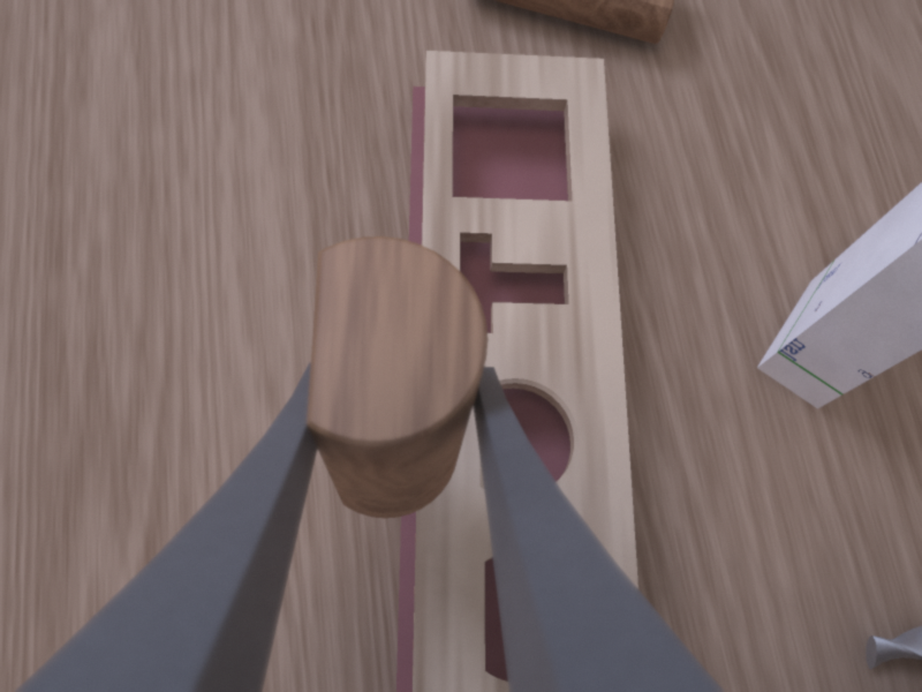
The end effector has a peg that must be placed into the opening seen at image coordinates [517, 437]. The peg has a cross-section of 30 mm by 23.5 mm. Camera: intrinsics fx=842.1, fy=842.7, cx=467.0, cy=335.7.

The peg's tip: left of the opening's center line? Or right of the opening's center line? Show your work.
Lower end at (387, 446), opening at (517, 437)
Gap along the axis ≈ 38.5 mm
Pushed straight in, it lands at (390, 479)
Its miss has a component of 126.5 px left
Scale that way ≈ 3.91 px/mm
Offset = 126.5 / 3.91 = 32.4 mm
Answer: Left
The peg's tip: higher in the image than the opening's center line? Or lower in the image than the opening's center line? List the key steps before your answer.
Lower end at (387, 446), opening at (517, 437)
Gap along the axis ≈ 38.5 mm
Pushed straight in, it lands at (390, 479)
Its miss has a component of 43.6 px down in the image
Scale that way ≈ 3.88 px/mm
Offset = 43.6 / 3.88 = 11.2 mm
Answer: Lower
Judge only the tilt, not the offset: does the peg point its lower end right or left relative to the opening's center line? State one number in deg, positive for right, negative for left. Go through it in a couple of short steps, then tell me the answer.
Lower end at (387, 446)
50 mm back along its center line: (380, 374)
If it were straight, that would be at (380, 374)
The difference has a component of 0.0 px left
At about 6.55 px/mm, that's 0.0 / 6.55 = 0.0 mm
Its back end leans asin(0.0 / 50) = 0° that way
Answer: 0
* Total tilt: 0°
